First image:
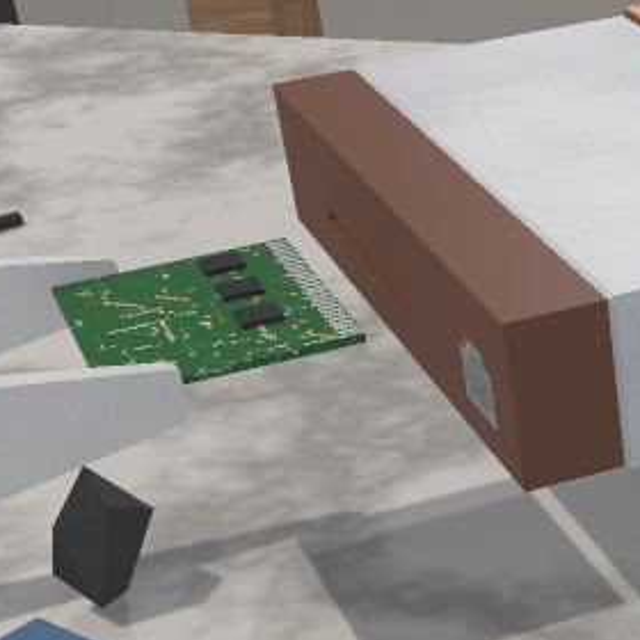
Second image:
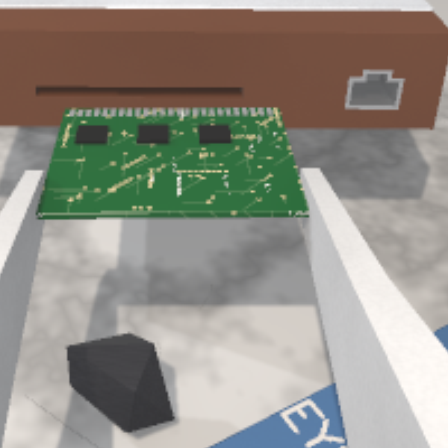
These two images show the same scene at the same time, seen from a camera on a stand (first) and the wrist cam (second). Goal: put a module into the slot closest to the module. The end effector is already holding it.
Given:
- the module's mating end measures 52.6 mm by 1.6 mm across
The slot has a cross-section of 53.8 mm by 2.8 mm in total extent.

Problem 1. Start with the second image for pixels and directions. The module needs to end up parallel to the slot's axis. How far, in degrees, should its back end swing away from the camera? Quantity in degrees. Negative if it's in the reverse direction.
0
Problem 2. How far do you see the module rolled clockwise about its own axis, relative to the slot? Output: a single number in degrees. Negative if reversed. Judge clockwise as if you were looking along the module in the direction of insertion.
-1
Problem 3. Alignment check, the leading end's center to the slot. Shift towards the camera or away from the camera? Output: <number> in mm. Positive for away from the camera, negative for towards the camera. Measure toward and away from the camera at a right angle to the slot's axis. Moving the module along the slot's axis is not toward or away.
0.5
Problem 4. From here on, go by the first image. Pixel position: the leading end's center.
(323, 286)
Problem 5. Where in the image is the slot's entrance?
(368, 259)
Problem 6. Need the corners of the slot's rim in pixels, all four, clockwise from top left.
(326, 206), (411, 303), (414, 318), (329, 220)
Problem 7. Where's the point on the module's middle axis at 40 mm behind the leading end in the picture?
(90, 338)
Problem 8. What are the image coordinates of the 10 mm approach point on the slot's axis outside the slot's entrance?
(313, 271)
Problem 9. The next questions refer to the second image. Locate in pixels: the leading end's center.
(171, 110)
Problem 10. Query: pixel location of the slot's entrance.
(139, 92)
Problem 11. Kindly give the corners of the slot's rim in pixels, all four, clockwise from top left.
(35, 86), (243, 87), (242, 97), (36, 96)
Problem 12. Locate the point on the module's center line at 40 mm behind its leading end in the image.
(172, 208)
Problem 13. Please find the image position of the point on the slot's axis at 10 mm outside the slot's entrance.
(137, 110)
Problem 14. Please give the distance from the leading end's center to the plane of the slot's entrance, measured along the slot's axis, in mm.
10.3 mm
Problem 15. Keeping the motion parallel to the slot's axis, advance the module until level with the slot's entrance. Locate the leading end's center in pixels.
(171, 91)
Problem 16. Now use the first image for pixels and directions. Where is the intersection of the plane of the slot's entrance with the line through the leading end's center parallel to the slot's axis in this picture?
(381, 274)
